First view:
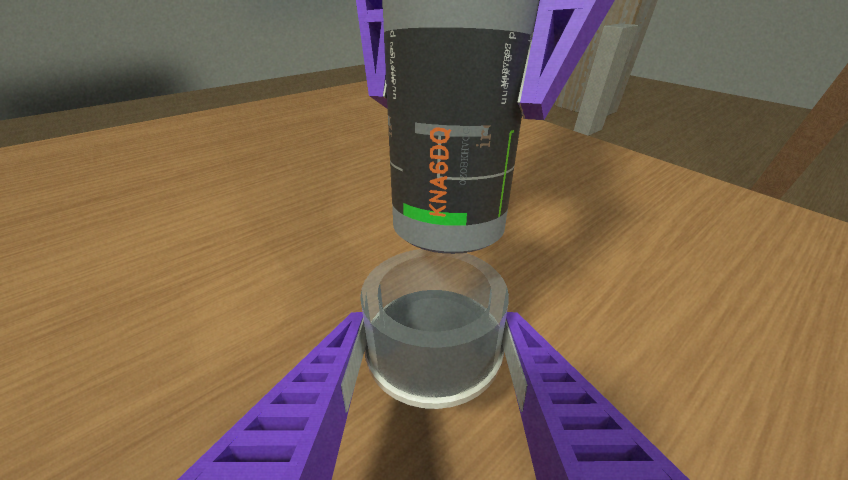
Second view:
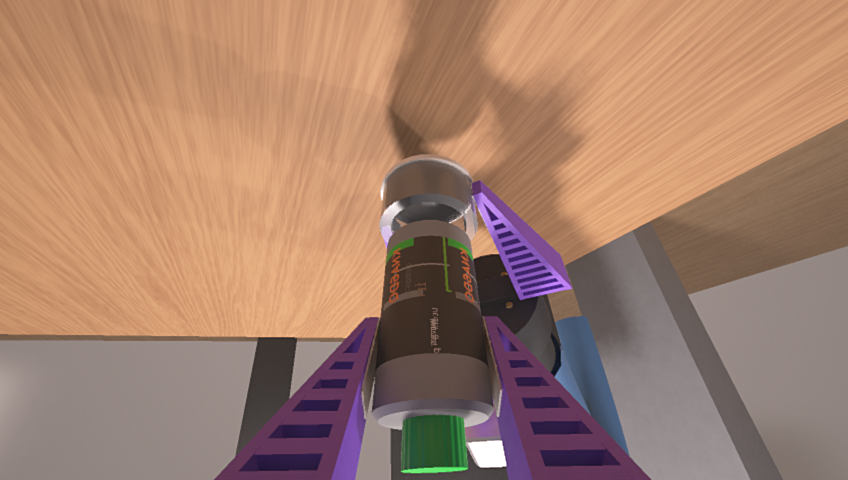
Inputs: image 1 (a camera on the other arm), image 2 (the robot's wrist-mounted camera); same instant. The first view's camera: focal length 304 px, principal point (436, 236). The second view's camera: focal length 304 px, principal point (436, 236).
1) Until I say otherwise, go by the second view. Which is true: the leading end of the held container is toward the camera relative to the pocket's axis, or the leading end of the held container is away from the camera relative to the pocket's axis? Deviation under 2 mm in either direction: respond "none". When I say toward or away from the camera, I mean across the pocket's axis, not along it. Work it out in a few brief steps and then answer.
The second view: leading end at (429, 245), pocket at (428, 229)
The first view: leading end at (448, 227), pocket at (434, 287)
Let g be the gap along the axis, d the offset away from the second view's camera, and s the offset to the right in the second view
s ≈ 0.0 mm
In the second view it looks 7.4 mm out along the axis: 0.77 g + 0.64 d = 7.4
In the first view it looks 20.4 mm out along the axis: 0.76 g - 0.58 d - 0.28 s = 20.4
Solving: g = 18.6 mm, d = -10.8 mm
So: Toward
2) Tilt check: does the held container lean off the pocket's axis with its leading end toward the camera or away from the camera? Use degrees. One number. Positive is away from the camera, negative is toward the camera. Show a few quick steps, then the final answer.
Leading end at (429, 245)
50 mm back along its center line: (431, 356)
If it were straight, that would be at (431, 358)
The difference has a component of 1.6 px toward the camera
At about 0.89 px/mm, that's 1.6 / 0.89 = 1.8 mm
Its rear end leans asin(1.8 / 50) = 2° that way, so its leading end points away from the camera
So: +2
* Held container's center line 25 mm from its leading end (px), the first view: (452, 155)
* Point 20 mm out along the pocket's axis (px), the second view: (429, 261)
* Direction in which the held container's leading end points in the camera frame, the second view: [-0.03, -0.76, 0.65]
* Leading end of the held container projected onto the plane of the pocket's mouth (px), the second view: (428, 215)
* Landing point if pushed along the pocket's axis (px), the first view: (447, 270)
